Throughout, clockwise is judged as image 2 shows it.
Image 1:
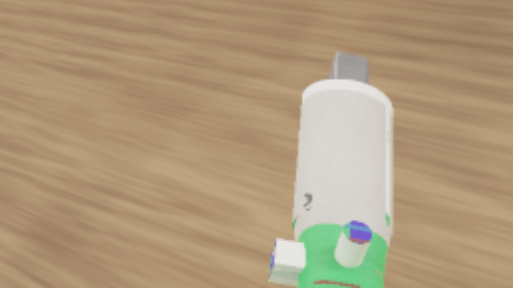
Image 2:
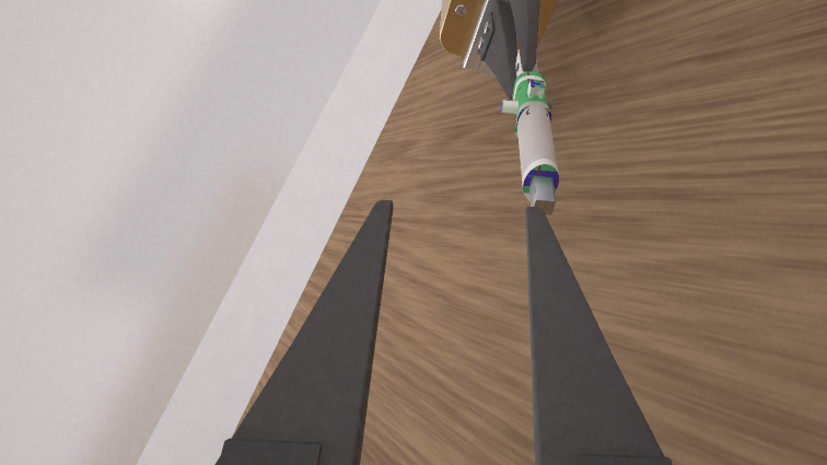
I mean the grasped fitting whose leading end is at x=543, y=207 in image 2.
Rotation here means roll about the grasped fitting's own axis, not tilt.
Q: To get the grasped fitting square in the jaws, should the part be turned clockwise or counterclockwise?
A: clockwise
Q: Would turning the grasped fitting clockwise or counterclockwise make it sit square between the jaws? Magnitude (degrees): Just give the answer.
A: clockwise, 12°
